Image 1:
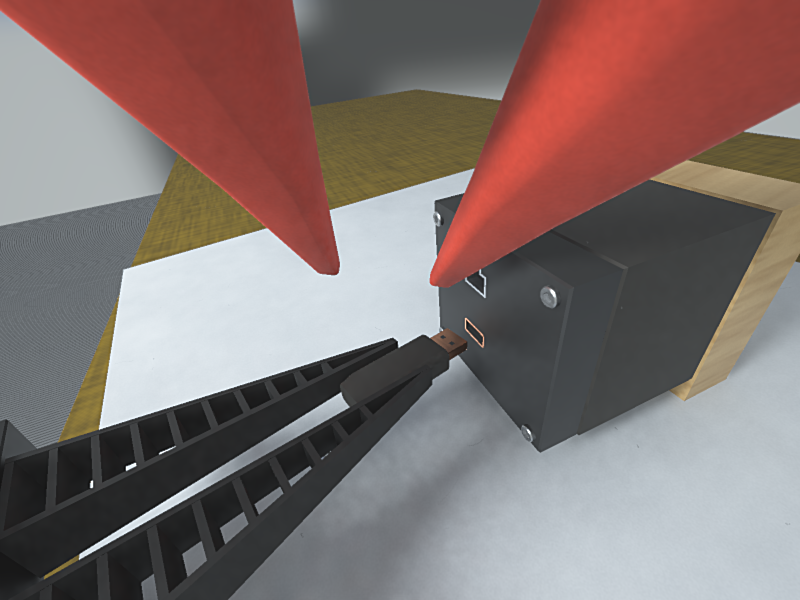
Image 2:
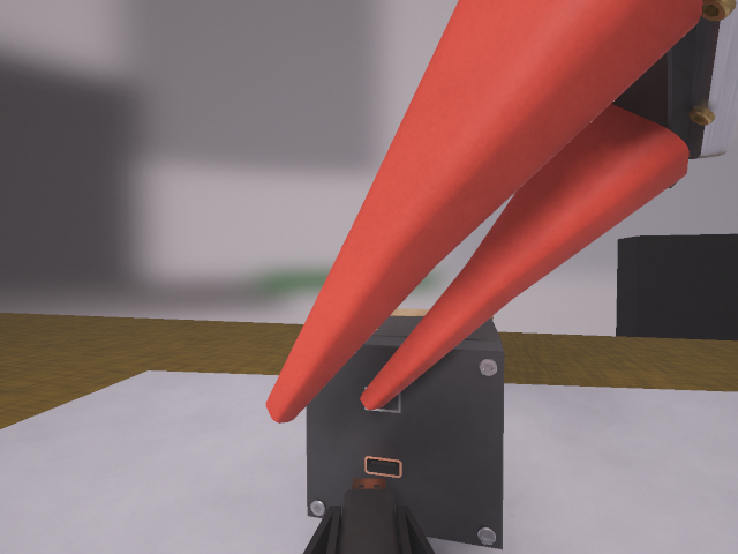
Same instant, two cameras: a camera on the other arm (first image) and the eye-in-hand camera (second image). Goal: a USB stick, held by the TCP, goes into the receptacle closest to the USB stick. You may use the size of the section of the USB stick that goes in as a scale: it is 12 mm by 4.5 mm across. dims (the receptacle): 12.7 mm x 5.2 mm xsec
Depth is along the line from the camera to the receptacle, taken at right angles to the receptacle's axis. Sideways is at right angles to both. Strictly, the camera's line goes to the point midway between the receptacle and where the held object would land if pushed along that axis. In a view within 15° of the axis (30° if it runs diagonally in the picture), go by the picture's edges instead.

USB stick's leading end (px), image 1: (457, 338)
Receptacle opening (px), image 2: (383, 466)
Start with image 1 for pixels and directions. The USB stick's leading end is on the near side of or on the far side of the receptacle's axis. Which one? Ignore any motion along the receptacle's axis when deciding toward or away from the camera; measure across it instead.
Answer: Far side
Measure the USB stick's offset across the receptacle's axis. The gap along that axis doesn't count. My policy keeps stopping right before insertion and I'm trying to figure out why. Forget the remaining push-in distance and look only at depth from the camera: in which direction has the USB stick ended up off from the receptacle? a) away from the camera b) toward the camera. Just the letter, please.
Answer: a
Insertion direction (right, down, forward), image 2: [0.25, -0.04, 0.97]
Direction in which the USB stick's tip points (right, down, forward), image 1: [0.79, -0.38, 0.47]
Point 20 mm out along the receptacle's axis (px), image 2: (370, 498)
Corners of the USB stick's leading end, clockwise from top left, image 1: (447, 327), (467, 341), (467, 349), (447, 335)
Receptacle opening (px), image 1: (474, 332)
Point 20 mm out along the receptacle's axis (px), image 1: (430, 348)
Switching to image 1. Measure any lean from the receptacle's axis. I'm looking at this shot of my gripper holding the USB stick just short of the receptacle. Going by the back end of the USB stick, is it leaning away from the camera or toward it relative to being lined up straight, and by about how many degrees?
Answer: Toward the camera, 12°
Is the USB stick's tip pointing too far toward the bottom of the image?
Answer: No
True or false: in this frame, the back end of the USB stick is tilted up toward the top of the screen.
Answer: False
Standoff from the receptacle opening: 5.5 mm
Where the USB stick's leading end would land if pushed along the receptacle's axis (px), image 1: (468, 334)
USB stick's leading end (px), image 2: (369, 484)
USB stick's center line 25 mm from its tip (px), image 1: (410, 366)
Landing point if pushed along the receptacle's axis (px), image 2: (372, 475)
